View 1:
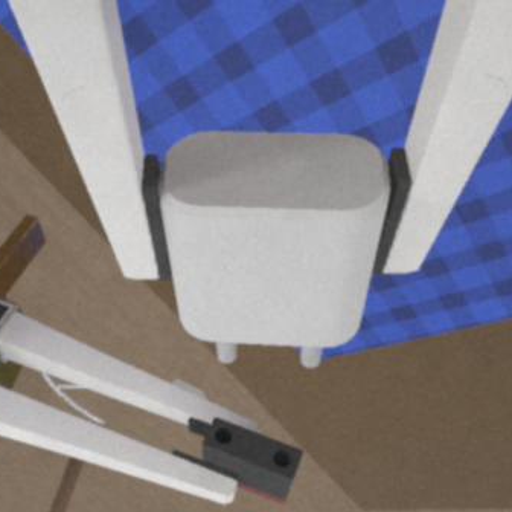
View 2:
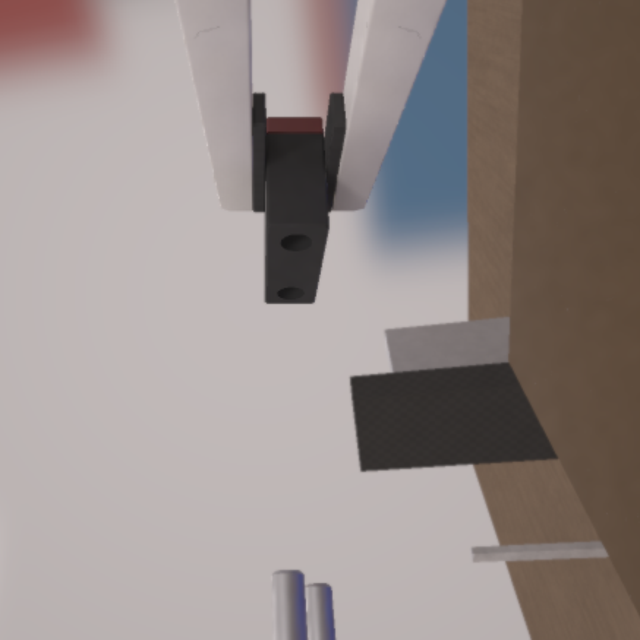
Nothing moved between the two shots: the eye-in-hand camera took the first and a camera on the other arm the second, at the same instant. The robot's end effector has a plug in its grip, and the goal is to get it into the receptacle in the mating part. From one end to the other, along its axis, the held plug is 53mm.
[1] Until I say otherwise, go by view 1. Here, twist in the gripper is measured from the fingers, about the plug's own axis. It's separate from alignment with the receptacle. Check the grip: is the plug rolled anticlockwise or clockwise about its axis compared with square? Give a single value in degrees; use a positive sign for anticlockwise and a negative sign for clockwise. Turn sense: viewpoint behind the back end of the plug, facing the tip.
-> -6

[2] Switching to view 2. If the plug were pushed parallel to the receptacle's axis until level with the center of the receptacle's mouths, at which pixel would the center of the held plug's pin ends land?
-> (294, 270)

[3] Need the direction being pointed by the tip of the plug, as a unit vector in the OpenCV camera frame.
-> [-0.02, -0.85, 0.53]

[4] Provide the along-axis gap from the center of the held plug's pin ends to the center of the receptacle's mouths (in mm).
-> 51.1

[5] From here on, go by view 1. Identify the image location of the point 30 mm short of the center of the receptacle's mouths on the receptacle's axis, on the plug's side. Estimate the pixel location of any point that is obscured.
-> (260, 401)

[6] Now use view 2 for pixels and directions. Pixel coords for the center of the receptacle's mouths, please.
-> (293, 270)

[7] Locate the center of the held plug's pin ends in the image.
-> (304, 578)

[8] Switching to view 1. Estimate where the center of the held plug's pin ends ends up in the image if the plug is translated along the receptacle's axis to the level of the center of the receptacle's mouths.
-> (253, 447)

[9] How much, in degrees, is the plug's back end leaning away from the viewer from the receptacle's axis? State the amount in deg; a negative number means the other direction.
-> 2

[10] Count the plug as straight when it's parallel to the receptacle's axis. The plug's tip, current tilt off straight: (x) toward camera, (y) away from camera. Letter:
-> x

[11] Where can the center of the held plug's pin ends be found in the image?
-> (268, 358)

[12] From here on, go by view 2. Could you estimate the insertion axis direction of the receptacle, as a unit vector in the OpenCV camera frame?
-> [0.00, -0.89, 0.45]

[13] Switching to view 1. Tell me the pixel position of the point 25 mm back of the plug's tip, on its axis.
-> (270, 286)

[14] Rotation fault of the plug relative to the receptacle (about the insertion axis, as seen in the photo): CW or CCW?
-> CCW

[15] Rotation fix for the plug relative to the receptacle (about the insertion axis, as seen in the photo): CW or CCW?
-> CW

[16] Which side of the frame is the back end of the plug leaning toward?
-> Left

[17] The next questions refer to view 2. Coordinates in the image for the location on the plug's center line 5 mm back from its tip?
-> (306, 617)

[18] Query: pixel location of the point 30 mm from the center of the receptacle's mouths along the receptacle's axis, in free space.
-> (298, 432)

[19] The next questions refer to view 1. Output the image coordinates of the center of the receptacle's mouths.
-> (252, 447)
